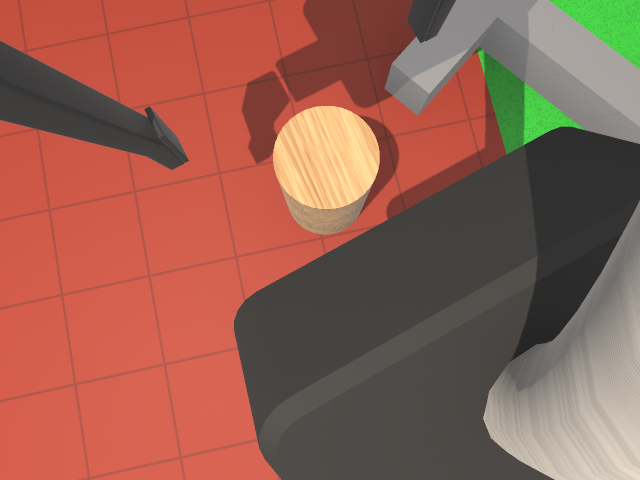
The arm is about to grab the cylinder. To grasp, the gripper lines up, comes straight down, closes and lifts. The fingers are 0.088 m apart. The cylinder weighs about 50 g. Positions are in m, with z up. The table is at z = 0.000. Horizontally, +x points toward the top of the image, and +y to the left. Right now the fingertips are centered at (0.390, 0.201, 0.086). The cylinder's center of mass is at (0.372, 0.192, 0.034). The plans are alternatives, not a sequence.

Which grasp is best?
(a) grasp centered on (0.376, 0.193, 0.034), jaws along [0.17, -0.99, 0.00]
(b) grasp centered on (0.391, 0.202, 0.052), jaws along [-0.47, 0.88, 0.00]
(a)
